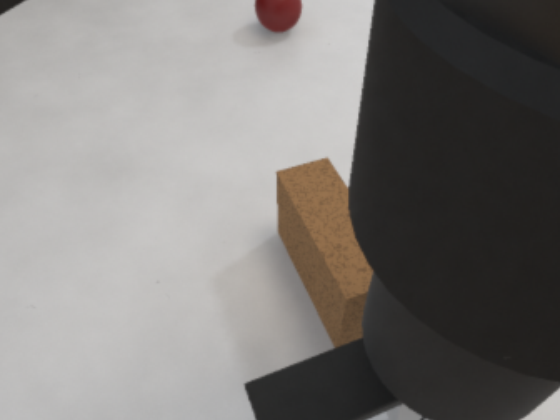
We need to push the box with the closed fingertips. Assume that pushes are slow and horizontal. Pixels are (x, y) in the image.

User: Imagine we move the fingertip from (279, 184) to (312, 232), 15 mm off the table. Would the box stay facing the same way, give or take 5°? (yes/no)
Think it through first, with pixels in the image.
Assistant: In the image, it goes mostly down.
The center of mass is at (332, 251). Projected to the push's height, it's at (330, 261).
The push's line passes through the center of mass.
Pushing down, through the center of mass, slides it with almost no turn.
Answer: yes
